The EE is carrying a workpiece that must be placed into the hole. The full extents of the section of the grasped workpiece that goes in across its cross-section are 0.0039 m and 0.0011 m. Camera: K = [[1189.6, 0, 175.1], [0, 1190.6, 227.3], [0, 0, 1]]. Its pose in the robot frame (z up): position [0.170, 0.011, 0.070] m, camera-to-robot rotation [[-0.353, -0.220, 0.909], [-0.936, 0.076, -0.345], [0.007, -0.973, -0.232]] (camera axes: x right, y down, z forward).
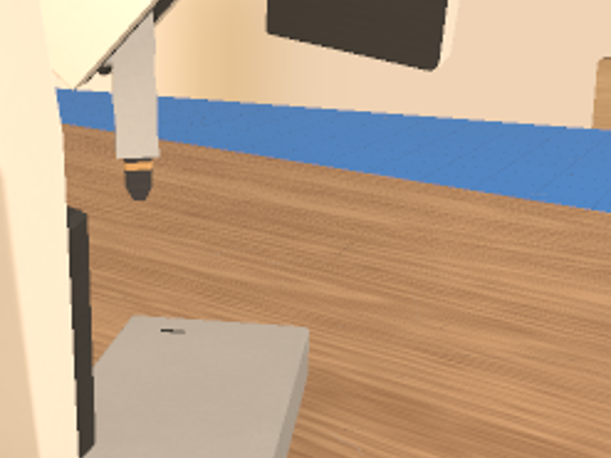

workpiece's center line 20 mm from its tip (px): (133, 65)
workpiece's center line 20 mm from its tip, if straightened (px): (139, 58)

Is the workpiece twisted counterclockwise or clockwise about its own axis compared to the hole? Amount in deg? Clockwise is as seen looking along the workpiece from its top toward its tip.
Hard to tell from this view: somewhere between 21.0° clockwise and 21.0° counterclockwise. I'd look again from closer, or from another side.
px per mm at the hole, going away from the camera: 1.9

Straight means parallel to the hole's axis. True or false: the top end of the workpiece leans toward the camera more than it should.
True

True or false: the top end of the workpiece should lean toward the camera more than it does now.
False

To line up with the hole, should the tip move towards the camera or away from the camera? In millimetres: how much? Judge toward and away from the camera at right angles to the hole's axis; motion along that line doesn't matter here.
away, 19.5 mm
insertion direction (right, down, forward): [-0.01, 0.97, 0.23]

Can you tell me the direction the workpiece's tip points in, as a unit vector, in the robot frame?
[0.19, -0.11, -0.98]

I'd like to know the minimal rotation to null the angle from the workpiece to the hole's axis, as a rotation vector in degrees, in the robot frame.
[6, 11, 0]
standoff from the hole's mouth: 26.1 mm
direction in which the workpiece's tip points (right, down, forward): [0.03, 0.90, 0.44]
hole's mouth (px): (172, 331)

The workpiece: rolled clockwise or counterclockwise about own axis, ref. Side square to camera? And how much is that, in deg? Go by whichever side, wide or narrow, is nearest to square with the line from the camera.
Hard to tell from this view: somewhere between 19.0° clockwise and 23.0° counterclockwise. I'd look again from closer, or from another side.

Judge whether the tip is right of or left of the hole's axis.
left

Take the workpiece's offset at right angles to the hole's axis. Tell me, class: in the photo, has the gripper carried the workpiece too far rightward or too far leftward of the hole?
It has carried it too far leftward.
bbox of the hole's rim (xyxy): [160, 329, 185, 333]
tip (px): (139, 199)
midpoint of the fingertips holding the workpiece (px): (148, 20)

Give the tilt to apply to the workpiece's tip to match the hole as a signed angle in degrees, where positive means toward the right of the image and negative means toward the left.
-2.2°

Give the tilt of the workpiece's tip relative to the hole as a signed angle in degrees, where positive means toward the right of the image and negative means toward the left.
+2.2°
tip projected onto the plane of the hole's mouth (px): (139, 373)

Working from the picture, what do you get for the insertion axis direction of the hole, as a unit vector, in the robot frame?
[0.00, 0.00, -1.00]
